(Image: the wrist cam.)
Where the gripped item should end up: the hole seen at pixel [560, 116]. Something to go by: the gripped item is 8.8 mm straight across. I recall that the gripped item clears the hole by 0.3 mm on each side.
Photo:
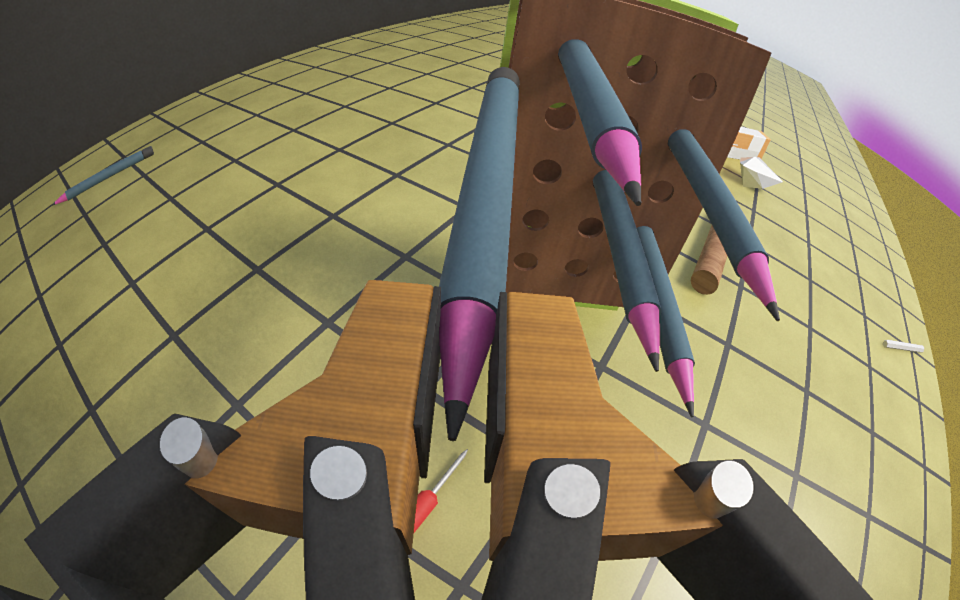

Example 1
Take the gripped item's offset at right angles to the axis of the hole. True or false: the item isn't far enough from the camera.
True
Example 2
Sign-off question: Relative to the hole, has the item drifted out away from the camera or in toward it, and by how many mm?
In toward the camera, 14 mm
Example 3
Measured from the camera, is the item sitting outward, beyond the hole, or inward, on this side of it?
Inward
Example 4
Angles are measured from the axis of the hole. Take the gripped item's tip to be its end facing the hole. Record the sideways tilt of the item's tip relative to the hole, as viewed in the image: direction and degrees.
Right, 2°
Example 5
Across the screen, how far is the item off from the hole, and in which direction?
15 mm to the left
